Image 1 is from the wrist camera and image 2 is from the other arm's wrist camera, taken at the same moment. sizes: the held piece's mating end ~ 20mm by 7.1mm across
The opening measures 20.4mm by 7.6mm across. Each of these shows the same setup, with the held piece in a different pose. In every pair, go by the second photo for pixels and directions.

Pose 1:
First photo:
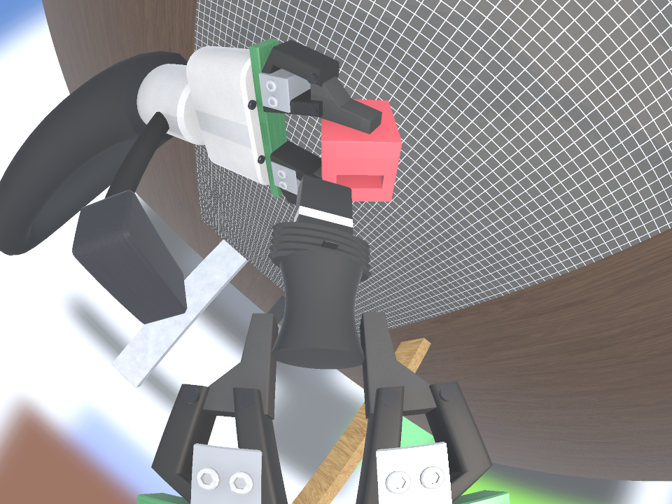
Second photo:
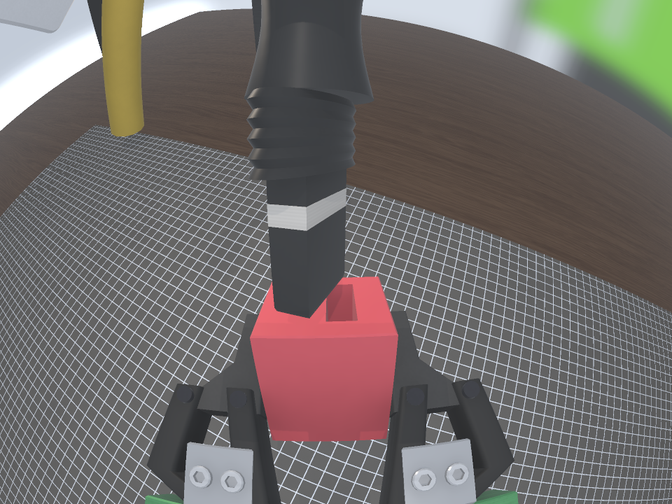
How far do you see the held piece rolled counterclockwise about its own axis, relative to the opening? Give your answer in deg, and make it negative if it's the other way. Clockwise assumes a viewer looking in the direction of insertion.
-20.6
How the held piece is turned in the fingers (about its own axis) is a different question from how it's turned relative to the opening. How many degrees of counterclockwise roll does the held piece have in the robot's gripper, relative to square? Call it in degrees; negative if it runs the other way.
-20.6
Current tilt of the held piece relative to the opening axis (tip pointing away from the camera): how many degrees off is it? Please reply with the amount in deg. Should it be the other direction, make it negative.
1.4
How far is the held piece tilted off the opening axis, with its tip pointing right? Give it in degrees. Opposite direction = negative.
-1.7
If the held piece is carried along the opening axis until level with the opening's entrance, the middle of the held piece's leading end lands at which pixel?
(315, 333)
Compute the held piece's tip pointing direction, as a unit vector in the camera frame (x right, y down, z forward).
[-0.01, 0.94, 0.35]

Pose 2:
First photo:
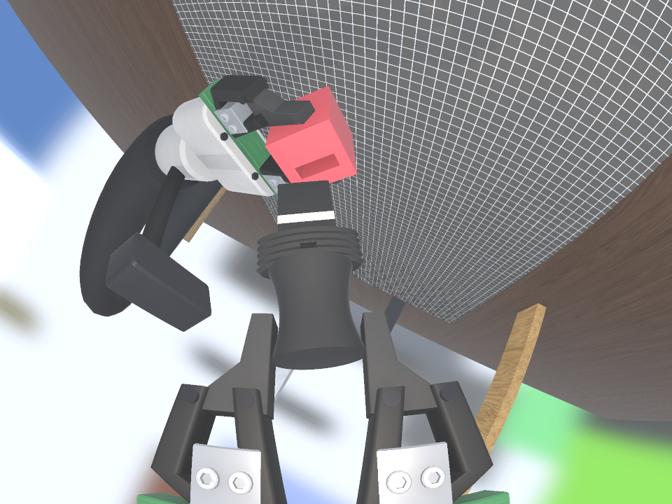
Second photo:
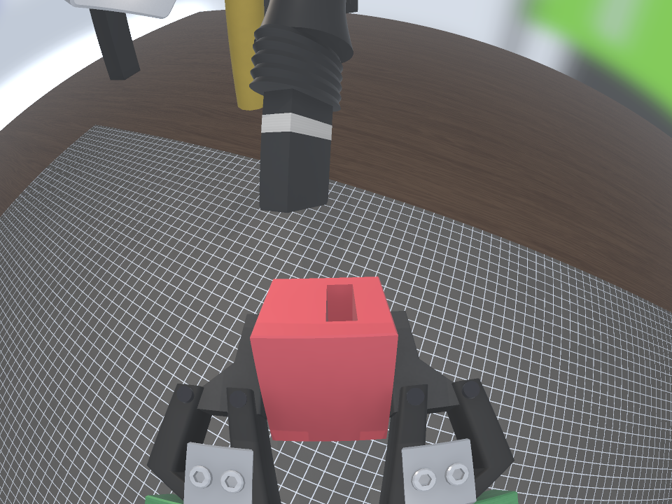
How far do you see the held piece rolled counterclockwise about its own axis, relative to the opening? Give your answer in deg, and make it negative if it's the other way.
-24.1
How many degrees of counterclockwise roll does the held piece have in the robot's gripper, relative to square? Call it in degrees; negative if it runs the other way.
-0.1
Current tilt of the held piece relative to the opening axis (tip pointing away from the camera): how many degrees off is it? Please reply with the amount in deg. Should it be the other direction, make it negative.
-3.8
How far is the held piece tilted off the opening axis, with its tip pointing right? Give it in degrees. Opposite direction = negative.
-4.5
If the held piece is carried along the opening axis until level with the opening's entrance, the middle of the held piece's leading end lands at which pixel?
(302, 303)
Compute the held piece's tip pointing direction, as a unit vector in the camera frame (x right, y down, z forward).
[-0.05, 0.96, 0.26]

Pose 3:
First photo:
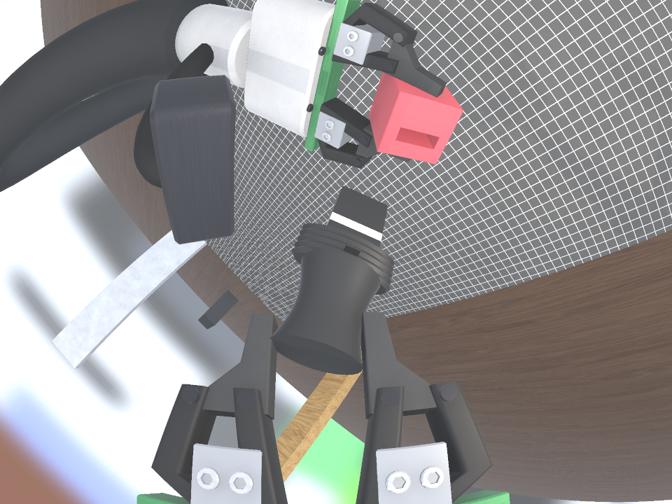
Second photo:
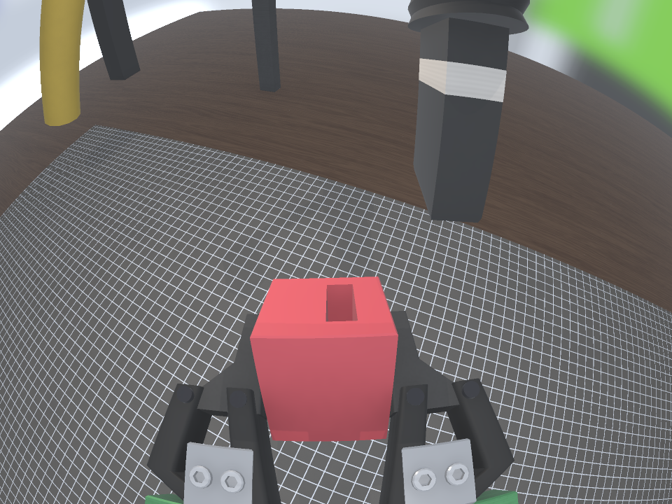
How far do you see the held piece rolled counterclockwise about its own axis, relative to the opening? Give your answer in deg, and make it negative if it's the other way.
-6.5
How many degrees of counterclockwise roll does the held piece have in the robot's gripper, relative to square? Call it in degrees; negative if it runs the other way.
-18.7
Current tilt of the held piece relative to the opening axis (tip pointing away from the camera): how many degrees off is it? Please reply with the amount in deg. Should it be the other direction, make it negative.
15.9
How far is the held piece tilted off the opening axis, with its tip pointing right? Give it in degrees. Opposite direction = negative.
-2.3
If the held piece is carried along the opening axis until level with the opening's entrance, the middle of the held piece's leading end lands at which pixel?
(424, 358)
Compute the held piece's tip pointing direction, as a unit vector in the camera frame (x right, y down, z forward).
[0.02, 0.81, 0.58]

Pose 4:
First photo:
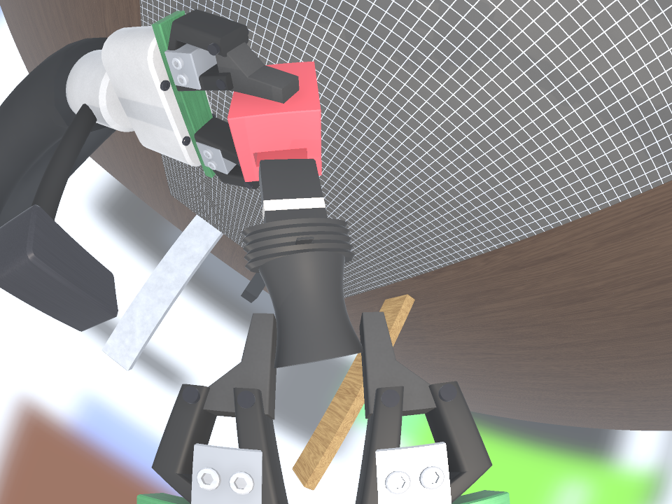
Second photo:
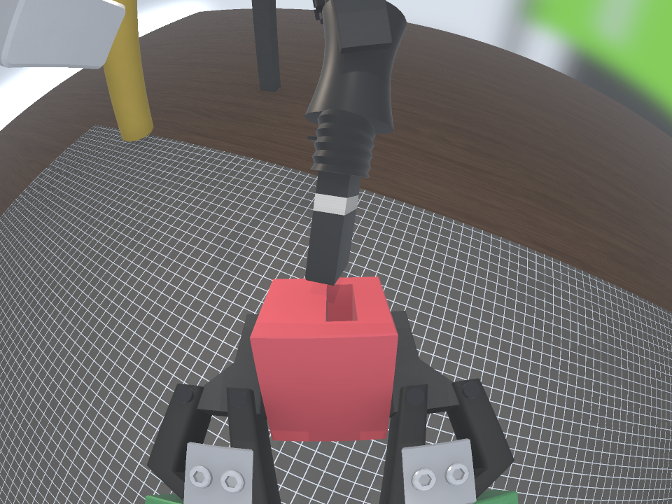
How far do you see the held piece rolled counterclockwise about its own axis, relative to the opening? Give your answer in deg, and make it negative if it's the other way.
-12.6
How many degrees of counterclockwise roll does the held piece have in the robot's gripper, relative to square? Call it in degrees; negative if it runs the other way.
-14.1
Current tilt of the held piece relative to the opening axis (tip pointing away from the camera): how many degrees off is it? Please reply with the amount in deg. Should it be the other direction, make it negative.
-5.5
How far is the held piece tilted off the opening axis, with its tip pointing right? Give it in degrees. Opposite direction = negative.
-9.2
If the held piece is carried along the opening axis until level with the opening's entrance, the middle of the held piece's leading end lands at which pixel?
(329, 297)
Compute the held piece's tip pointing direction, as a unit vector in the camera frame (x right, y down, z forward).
[-0.14, 0.96, 0.24]

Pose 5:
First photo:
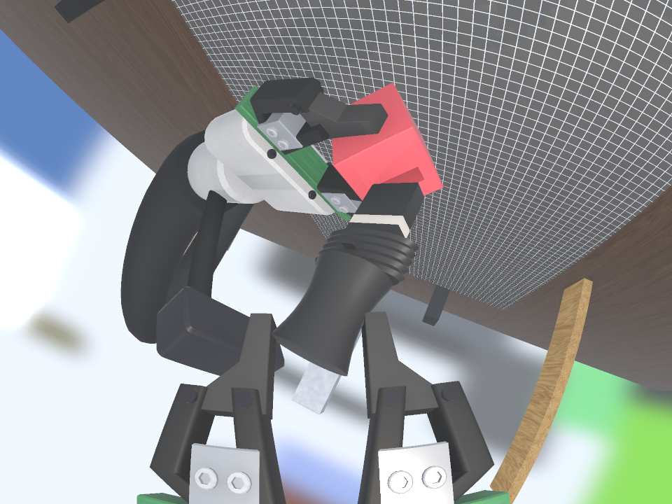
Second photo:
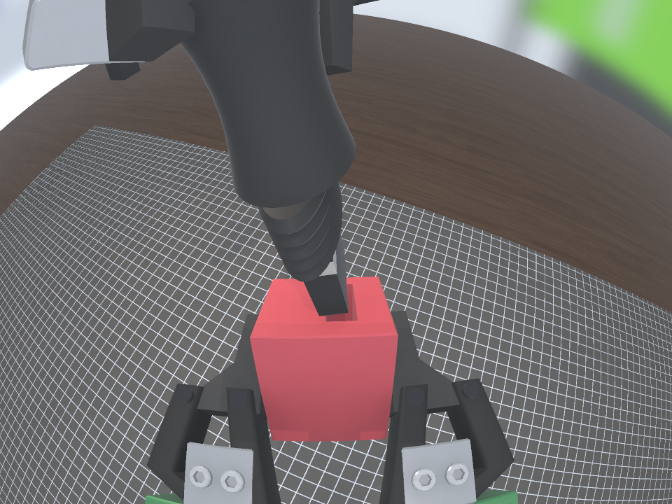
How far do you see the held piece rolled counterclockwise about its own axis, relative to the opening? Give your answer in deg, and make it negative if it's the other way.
-2.1
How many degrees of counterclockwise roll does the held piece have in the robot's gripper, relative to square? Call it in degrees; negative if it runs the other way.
33.3
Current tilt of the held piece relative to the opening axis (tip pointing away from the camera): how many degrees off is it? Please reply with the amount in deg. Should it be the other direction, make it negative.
29.7
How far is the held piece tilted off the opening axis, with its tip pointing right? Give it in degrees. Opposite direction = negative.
9.4
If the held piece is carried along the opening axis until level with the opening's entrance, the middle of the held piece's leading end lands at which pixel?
(333, 300)
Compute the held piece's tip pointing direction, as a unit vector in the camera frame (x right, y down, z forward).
[0.18, 0.64, 0.75]

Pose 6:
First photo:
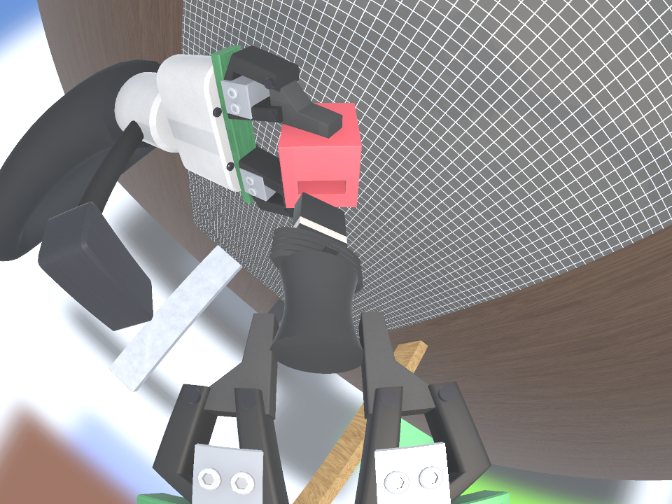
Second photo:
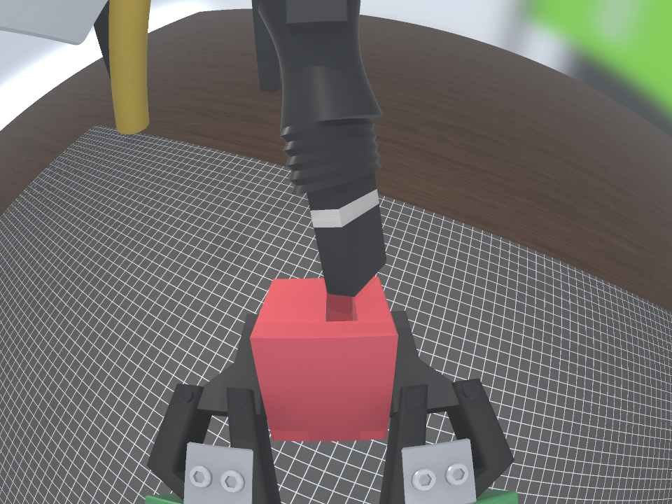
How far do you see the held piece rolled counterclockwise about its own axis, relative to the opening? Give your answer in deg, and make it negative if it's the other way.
-31.0
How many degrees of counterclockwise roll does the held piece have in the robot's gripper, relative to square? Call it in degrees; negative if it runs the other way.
-31.0
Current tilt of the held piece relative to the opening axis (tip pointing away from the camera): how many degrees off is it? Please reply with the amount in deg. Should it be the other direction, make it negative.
0.5
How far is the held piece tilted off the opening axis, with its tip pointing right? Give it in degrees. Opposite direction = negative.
8.7
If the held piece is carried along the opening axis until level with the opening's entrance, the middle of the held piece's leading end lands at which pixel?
(359, 302)
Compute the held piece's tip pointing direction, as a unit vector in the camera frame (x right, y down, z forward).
[0.17, 0.93, 0.33]
